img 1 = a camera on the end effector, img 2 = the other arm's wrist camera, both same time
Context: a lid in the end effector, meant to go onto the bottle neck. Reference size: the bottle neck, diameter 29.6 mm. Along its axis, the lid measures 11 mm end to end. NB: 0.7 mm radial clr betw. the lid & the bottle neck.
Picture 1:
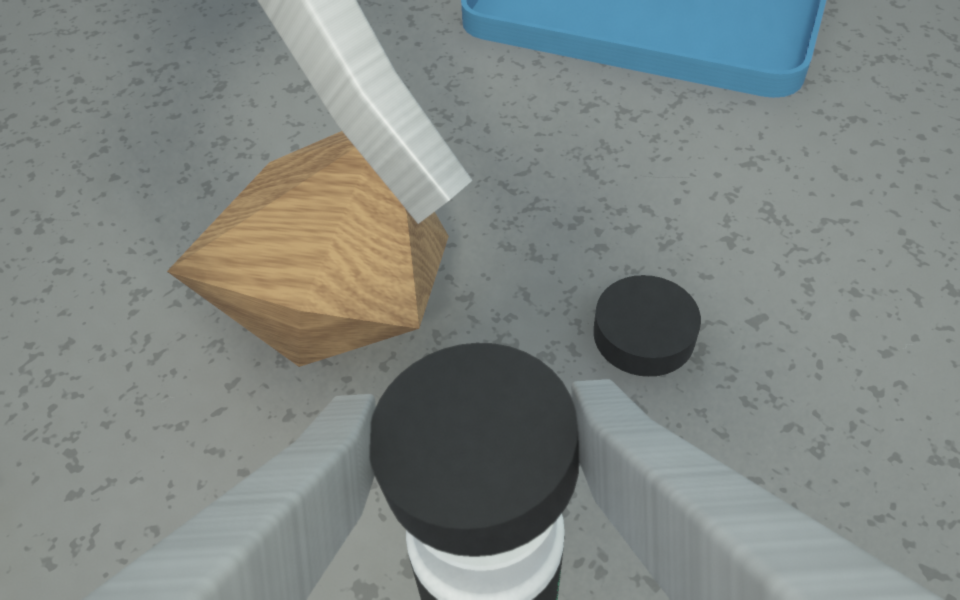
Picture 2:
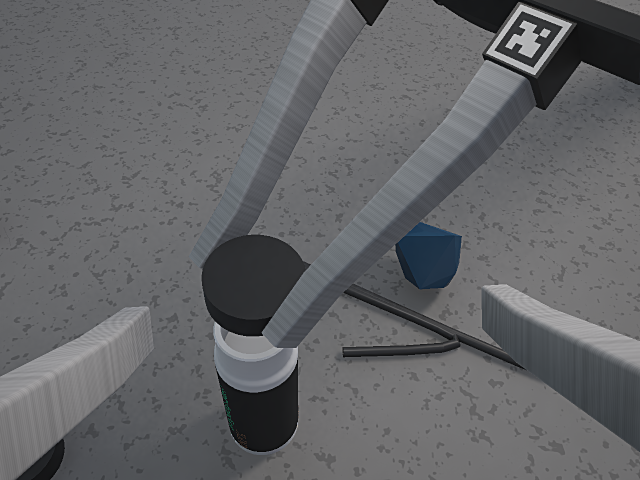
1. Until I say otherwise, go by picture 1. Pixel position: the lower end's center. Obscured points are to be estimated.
(479, 461)

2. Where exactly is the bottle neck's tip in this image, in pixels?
(482, 493)

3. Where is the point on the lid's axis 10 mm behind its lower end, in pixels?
(472, 432)

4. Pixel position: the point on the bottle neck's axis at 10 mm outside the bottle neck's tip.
(480, 469)

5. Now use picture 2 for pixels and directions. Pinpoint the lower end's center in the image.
(255, 293)

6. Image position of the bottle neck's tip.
(253, 325)

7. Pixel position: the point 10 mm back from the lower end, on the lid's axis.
(254, 276)

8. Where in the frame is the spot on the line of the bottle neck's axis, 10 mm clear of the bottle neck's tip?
(251, 309)

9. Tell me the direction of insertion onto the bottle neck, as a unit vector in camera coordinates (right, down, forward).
[-0.03, 0.69, 0.73]

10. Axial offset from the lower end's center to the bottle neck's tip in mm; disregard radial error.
18 mm

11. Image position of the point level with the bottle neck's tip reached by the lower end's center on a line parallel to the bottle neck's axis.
(258, 322)

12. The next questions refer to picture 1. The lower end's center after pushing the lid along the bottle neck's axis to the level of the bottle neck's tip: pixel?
(483, 504)

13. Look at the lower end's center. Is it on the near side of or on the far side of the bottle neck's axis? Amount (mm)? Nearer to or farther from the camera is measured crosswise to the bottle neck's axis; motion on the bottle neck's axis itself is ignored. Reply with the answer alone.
2 mm to the near side

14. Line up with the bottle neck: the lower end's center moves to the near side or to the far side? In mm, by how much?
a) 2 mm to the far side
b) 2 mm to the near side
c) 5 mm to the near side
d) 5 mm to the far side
a

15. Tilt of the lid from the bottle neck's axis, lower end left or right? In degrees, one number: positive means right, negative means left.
5

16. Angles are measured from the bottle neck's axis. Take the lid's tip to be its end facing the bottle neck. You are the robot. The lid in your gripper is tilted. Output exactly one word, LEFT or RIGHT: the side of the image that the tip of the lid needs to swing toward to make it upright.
LEFT

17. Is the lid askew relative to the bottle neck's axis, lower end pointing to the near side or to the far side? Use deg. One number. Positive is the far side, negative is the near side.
-1
